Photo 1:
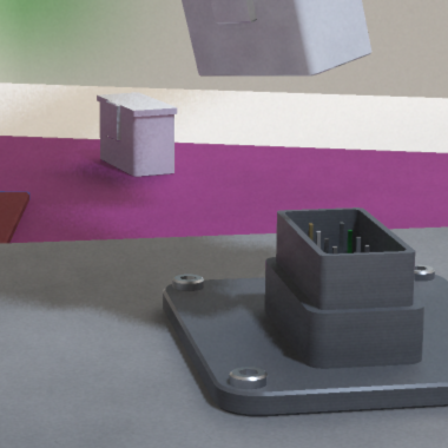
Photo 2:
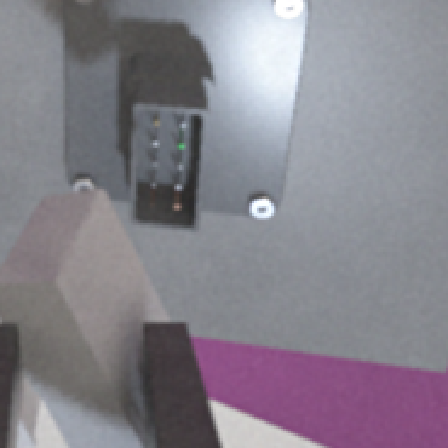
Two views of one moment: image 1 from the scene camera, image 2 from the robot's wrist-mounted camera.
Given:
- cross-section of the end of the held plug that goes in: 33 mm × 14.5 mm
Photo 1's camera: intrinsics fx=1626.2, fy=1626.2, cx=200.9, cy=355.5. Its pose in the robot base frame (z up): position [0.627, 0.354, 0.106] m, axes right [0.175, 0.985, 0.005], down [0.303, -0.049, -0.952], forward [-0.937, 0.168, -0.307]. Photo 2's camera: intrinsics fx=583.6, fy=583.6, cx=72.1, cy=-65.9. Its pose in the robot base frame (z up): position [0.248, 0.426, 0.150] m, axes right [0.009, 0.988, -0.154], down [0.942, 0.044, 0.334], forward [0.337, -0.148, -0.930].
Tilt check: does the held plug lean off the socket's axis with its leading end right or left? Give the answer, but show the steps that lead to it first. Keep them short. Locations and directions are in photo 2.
Leading end at (108, 264)
20 mm back along its center line: (67, 363)
If it were straight, that would be at (95, 372)
The difference has a component of 29.0 px left
At about 6.28 px/mm, that's 29.0 / 6.28 = 4.6 mm
Its tail end leans asin(4.6 / 20) = 13° that way, so its leading end points right
So: Right
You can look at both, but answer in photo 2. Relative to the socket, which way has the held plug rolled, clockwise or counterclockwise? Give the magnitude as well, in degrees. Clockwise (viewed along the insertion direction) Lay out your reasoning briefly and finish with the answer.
Across its leading end, its midline runs from (76, 266) to (141, 261)
Matched to the socket, that would run from (73, 252) to (145, 276)
So it's rolled about 27° counterclockwise
So: Counterclockwise, 27°
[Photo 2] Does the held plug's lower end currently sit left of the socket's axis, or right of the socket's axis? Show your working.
Leading end at (108, 264), socket at (167, 170)
Gap along the axis ≈ 29.7 mm
Pushed straight in, it lands at (120, 156)
Its miss has a component of 47.9 px left
Scale that way ≈ 4.26 px/mm
Offset = 47.9 / 4.26 = 11.2 mm
So: Left
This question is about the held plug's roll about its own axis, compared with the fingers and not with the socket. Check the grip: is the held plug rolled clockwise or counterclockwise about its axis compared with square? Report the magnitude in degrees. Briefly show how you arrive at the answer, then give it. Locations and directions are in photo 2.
Across its leading end, its midline runs from (76, 266) to (141, 261)
Square in the fingers, that would run from (73, 252) to (145, 276)
So it's rolled about 27° counterclockwise
So: Counterclockwise, 27°
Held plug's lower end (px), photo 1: (282, 65)
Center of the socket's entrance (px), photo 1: (342, 230)
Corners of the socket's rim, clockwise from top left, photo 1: (283, 211), (358, 209), (408, 251), (325, 254)
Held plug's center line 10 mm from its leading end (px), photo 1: (270, 9)
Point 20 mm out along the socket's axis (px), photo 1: (346, 120)
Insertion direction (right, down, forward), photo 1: [0.00, 0.95, 0.31]
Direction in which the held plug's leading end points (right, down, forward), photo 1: [0.22, 0.92, 0.32]
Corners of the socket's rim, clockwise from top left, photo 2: (138, 108), (204, 114), (194, 228), (134, 221)
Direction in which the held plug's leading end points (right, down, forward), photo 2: [0.38, -0.30, 0.88]
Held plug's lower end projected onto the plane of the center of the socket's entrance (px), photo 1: (279, 229)
